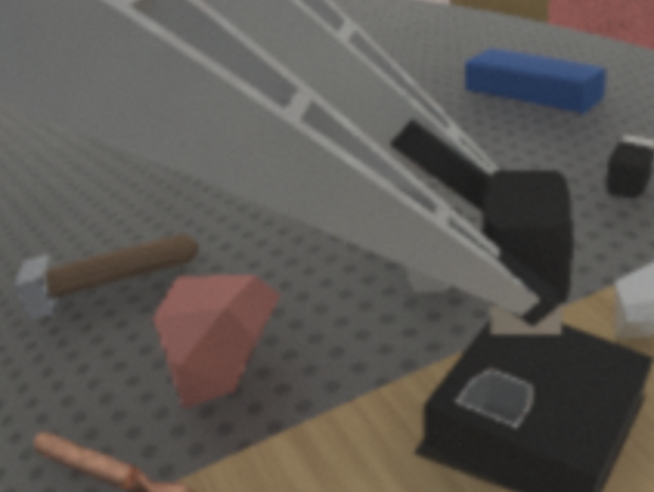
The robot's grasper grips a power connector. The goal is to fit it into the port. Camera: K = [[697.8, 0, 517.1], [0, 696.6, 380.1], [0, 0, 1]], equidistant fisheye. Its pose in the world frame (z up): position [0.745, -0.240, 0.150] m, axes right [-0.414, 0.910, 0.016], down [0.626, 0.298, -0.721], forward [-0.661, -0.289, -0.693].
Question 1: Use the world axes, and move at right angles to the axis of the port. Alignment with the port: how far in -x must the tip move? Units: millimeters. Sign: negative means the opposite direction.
+0.1
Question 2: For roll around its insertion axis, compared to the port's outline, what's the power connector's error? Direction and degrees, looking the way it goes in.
Counterclockwise 25°
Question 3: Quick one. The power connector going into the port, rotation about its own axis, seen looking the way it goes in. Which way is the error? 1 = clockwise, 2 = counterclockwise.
2
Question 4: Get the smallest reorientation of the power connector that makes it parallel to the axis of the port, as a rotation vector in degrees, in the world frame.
[0, -13, 1]
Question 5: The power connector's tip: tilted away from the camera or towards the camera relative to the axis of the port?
away
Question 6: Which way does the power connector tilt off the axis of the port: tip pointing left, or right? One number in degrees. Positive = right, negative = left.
+4
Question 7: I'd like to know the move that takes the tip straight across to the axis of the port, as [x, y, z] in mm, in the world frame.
[-0.1, -4.2, 0.4]
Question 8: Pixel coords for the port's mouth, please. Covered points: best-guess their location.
(498, 395)
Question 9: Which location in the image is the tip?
(525, 310)
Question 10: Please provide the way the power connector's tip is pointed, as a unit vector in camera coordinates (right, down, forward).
[0.00, 0.53, 0.85]
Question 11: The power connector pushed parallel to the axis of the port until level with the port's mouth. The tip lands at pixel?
(513, 401)
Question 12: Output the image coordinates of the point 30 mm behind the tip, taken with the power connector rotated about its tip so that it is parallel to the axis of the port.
(540, 199)
